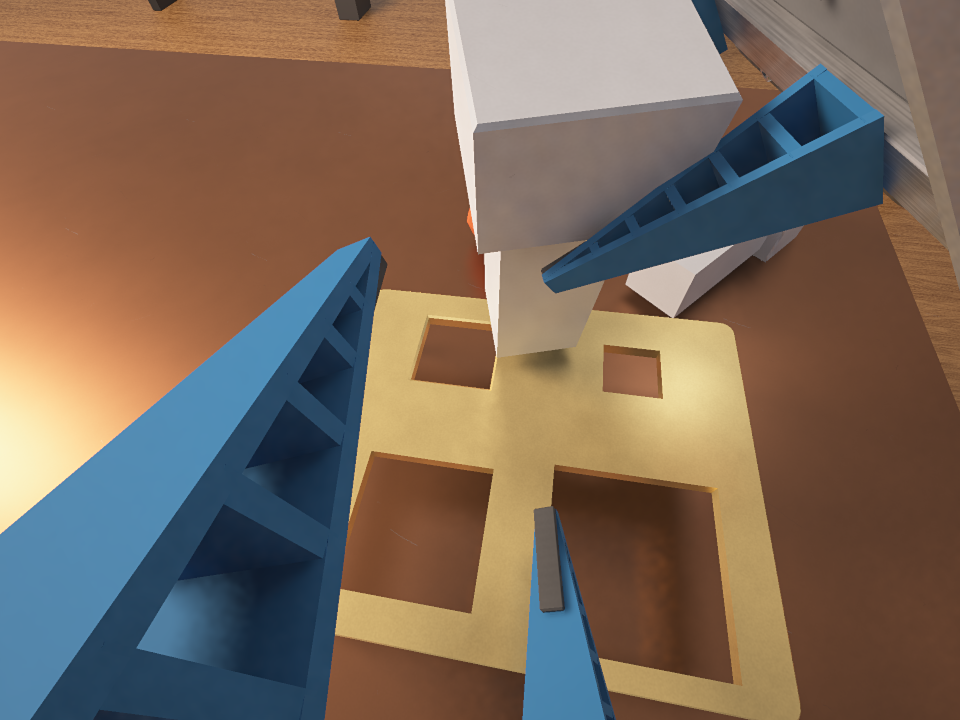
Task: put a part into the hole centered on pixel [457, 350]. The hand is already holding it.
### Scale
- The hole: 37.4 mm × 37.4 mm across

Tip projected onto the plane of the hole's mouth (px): [528, 330]
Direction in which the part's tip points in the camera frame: [0.02, 0.38, 0.93]
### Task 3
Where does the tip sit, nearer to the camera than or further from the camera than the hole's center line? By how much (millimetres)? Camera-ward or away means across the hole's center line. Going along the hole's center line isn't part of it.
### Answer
Further, 11 mm
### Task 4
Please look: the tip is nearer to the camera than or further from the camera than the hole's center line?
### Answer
Further
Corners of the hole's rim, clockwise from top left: [428, 316], [501, 324], [489, 388], [410, 378]
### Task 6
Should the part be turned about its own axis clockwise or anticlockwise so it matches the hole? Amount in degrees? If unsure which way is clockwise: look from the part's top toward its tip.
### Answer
Clockwise, 17°
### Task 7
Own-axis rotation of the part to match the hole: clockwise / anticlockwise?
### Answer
Clockwise
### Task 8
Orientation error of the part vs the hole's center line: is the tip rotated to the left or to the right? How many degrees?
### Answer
Left, 1°
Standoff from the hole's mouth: 10 mm
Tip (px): [529, 317]
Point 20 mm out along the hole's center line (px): [453, 324]
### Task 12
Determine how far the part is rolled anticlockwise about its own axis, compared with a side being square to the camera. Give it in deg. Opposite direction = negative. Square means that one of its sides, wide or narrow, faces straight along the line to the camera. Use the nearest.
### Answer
+19
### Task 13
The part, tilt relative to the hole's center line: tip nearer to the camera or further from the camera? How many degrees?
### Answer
Further, 11°
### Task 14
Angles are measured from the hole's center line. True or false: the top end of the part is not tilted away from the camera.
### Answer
True
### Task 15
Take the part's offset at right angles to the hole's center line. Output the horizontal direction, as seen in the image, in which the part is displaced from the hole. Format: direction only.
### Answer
right
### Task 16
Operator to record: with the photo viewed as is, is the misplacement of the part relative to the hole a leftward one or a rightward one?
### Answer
Rightward
